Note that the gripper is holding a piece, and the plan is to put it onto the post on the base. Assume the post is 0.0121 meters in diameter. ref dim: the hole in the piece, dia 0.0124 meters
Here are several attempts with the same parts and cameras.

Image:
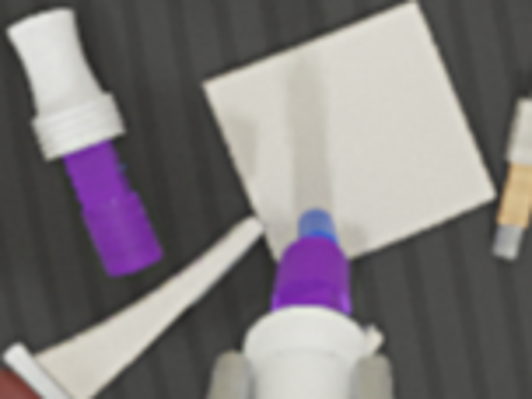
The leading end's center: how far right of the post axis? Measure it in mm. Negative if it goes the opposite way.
-1.5
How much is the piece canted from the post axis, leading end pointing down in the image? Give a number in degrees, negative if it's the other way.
-16
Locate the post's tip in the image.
(318, 251)
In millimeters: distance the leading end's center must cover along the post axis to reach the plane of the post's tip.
Hard to tell from nearly end-on: about 0 to 23 mm. A look from the side would help.

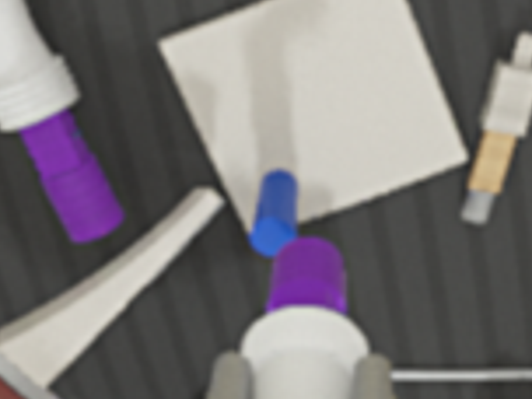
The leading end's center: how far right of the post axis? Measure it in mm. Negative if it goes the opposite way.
+9.9
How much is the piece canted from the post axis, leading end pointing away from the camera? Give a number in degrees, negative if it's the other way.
0
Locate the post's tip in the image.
(273, 236)
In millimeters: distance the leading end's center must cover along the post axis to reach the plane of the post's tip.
9.1 mm

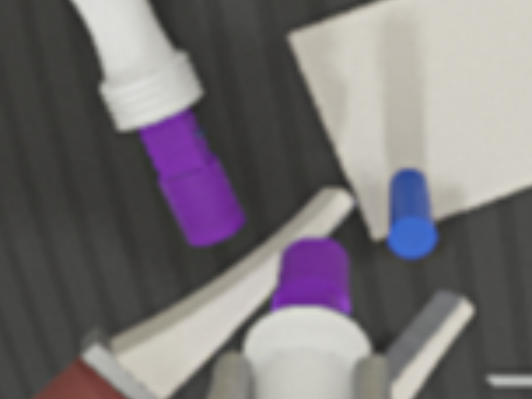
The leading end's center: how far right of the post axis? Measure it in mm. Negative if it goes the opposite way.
-24.8
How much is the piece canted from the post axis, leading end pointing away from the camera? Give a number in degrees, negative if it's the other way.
-1
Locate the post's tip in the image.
(411, 237)
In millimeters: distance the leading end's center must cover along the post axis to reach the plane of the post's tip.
2.0 mm

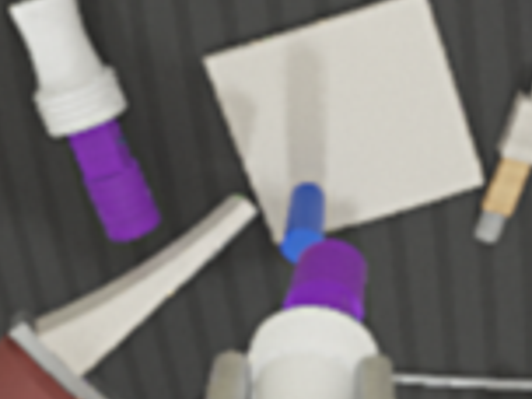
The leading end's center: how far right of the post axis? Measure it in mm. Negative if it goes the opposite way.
+8.2
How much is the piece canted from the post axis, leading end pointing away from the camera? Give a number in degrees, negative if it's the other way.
+1
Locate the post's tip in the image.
(302, 246)
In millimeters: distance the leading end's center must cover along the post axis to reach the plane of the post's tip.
24.8 mm

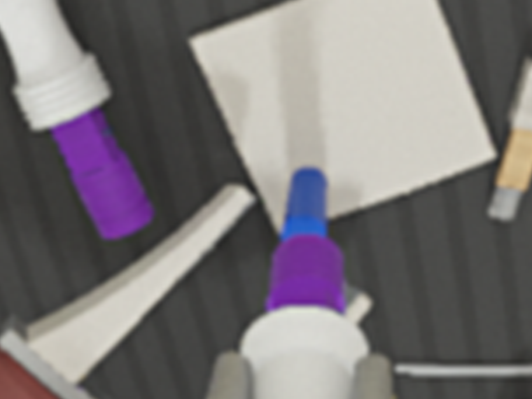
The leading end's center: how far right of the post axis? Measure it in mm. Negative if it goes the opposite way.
+1.9
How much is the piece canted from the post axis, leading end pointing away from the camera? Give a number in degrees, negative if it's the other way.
0
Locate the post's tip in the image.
(303, 234)
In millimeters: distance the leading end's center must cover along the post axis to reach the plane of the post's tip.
11.3 mm

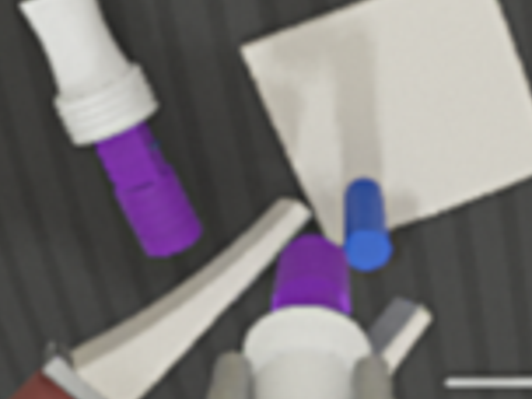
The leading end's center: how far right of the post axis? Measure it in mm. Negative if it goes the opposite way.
-13.6
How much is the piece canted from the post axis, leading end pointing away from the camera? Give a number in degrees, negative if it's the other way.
0
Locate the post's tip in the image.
(366, 250)
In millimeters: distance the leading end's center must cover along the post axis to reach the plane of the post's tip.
1.6 mm

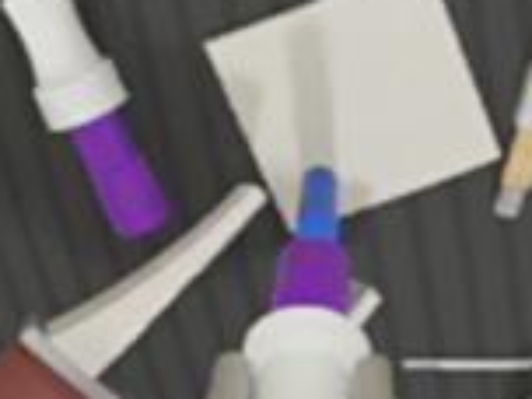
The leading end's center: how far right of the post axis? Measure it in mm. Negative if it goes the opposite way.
0.0
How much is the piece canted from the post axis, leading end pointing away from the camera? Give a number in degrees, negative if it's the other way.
0
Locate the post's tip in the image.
(316, 231)
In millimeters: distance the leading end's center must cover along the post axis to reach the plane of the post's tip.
18.7 mm

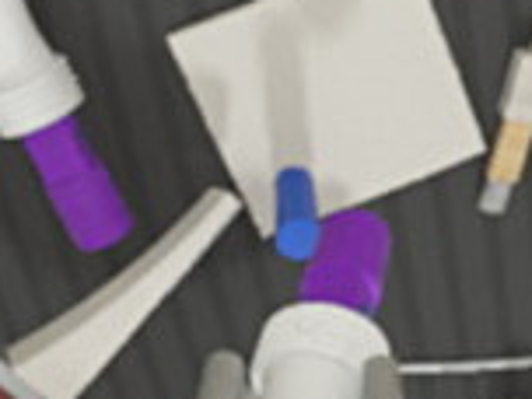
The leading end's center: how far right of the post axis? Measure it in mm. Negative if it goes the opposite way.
+14.1
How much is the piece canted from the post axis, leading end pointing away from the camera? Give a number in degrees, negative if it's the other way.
-7
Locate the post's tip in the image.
(299, 239)
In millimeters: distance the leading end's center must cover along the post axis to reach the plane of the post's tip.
3.9 mm
